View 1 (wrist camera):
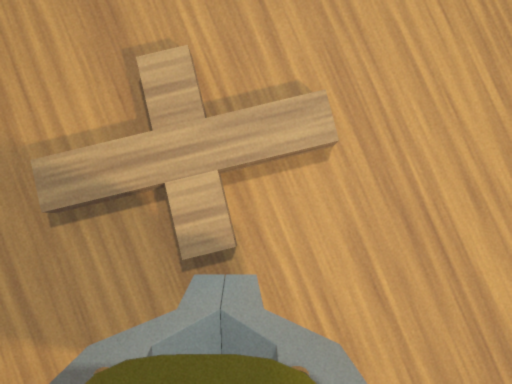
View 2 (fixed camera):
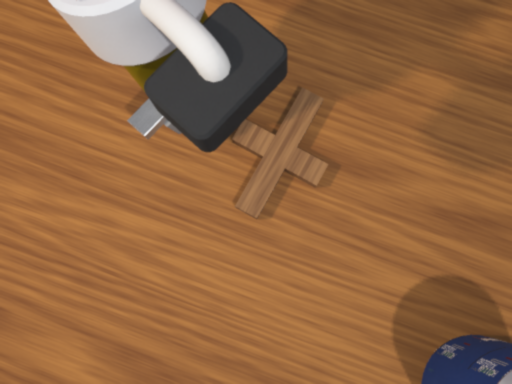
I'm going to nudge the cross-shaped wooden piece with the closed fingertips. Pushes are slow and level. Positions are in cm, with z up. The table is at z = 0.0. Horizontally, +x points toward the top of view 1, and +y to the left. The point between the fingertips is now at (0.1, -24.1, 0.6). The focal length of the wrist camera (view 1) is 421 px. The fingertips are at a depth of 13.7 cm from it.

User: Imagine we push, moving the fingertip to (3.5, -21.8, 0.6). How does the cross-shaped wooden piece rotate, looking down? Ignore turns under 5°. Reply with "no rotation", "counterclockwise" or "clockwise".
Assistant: clockwise
